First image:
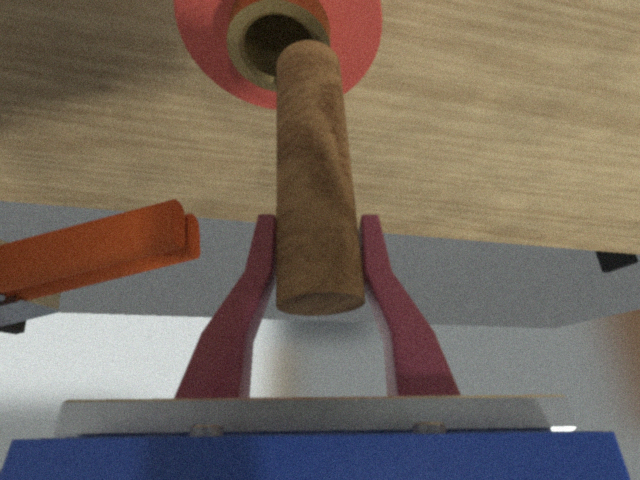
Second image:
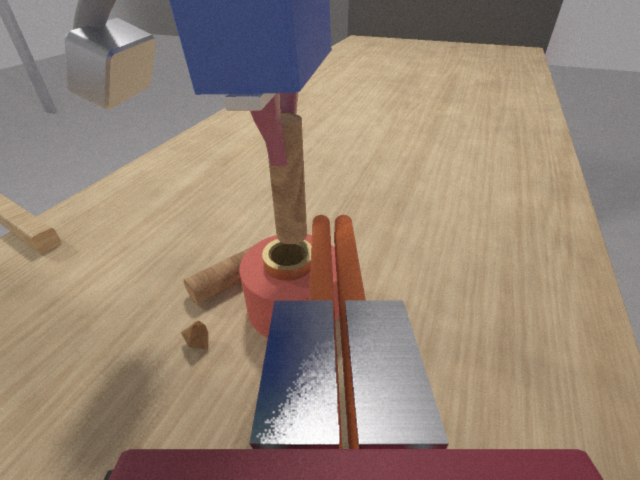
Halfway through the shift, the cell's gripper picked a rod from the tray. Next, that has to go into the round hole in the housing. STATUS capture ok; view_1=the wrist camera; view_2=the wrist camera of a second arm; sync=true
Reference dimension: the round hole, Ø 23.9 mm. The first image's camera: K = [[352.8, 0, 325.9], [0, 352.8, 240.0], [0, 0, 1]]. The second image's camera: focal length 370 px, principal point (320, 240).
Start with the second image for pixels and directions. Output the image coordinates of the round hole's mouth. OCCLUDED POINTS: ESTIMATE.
(288, 252)

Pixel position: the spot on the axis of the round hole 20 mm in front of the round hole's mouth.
(286, 229)

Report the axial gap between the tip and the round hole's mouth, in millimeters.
8 mm

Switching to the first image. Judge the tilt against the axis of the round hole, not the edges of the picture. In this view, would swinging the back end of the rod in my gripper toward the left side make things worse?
No

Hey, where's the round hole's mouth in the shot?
(279, 52)

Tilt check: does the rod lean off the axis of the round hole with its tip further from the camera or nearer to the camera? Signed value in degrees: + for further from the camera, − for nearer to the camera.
1

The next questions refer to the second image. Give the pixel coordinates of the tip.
(291, 235)

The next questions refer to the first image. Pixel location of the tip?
(308, 69)

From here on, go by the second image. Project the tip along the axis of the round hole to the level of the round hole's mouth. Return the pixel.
(292, 243)

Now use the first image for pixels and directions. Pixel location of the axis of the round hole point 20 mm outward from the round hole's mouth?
(276, 96)

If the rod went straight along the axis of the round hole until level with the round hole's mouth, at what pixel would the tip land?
(308, 53)

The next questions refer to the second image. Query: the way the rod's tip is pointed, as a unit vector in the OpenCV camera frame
[0.02, 0.81, 0.58]

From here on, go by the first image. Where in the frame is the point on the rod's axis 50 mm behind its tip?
(315, 198)

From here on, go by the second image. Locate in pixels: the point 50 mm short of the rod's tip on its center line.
(286, 167)

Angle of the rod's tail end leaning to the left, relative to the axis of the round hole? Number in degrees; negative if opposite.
0

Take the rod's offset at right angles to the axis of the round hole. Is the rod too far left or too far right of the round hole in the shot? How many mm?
Right, 3 mm
